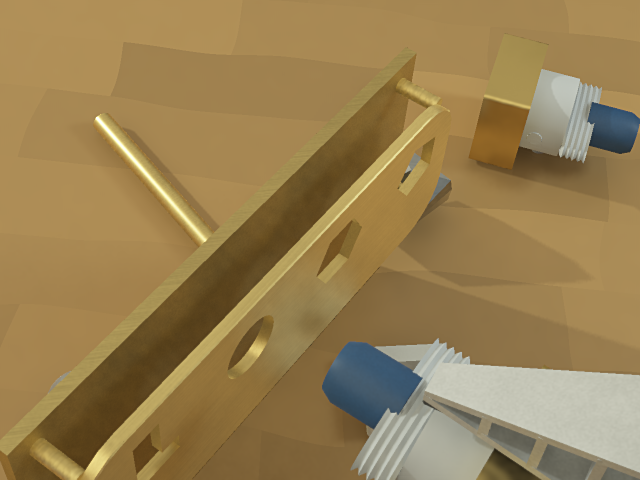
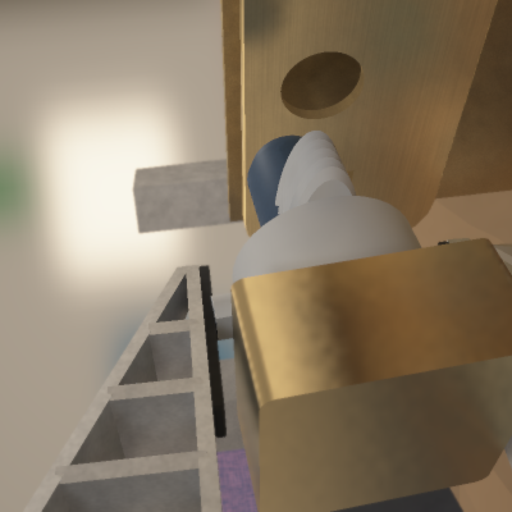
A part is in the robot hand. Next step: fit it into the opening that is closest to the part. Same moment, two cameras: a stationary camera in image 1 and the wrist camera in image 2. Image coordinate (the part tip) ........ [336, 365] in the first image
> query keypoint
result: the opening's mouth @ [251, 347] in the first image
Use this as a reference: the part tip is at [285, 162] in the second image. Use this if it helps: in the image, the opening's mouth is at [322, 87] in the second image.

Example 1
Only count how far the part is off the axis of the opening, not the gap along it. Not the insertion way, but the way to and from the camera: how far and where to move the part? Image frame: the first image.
11.3 mm farther from the camera
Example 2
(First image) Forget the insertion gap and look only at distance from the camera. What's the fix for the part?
Move it away from the camera.
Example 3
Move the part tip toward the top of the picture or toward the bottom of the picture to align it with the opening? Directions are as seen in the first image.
down
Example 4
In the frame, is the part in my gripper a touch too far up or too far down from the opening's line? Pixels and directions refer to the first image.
up
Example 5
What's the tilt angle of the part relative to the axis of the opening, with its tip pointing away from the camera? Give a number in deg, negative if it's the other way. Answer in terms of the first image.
-4.8
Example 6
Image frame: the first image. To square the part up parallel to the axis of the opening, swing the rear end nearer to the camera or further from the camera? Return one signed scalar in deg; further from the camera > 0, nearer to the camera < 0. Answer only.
-4.8
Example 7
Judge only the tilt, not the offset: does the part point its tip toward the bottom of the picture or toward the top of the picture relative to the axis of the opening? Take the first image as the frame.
down
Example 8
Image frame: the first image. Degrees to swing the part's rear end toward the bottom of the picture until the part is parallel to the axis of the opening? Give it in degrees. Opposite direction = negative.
1.9
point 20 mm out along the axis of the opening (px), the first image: [309, 386]
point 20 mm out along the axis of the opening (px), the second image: [342, 143]
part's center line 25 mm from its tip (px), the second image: [317, 249]
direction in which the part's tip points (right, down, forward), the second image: [-0.18, -0.69, 0.70]
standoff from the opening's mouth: 26.1 mm
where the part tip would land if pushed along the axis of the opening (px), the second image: [265, 84]
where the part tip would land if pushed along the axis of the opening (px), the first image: [257, 313]
